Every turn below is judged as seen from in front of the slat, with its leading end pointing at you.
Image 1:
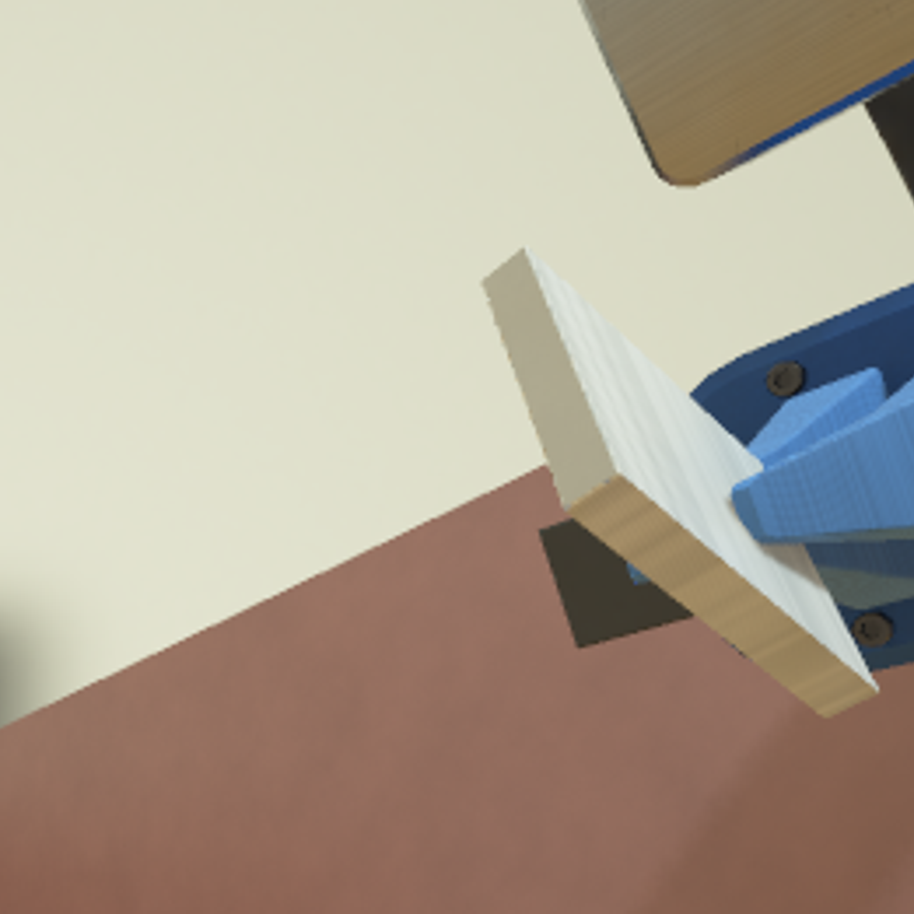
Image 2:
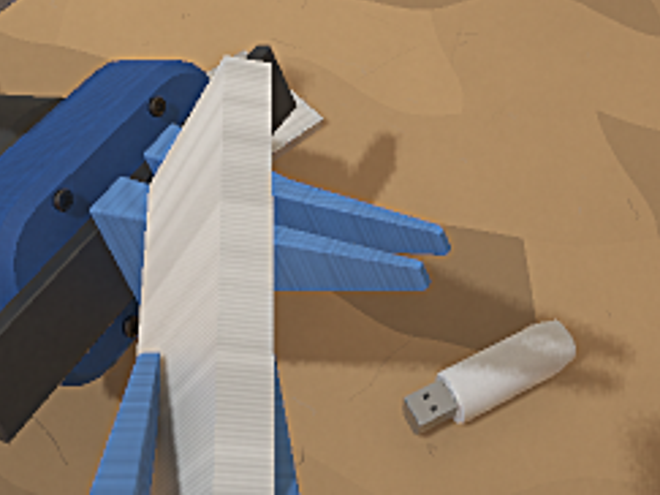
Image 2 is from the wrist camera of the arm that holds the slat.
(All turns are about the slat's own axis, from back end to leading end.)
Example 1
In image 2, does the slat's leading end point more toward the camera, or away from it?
Away
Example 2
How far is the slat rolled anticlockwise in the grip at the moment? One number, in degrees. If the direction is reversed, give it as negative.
18
